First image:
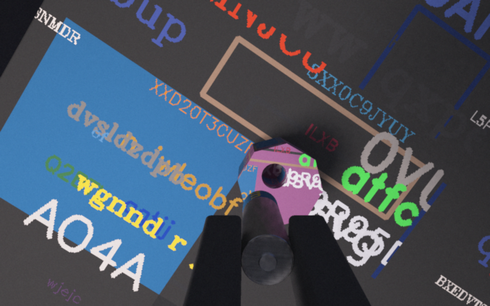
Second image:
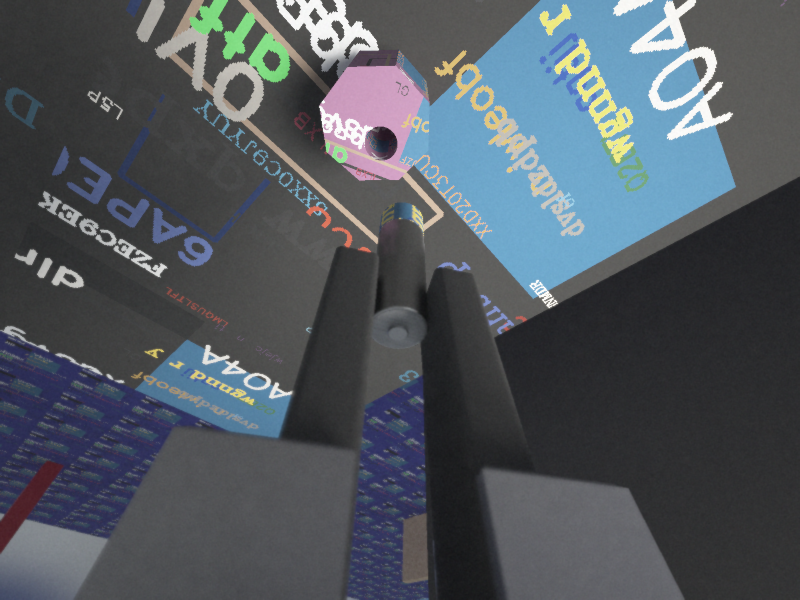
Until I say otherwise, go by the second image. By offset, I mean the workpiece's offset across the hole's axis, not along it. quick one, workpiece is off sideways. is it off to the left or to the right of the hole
to the right
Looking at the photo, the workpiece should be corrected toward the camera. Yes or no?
Yes
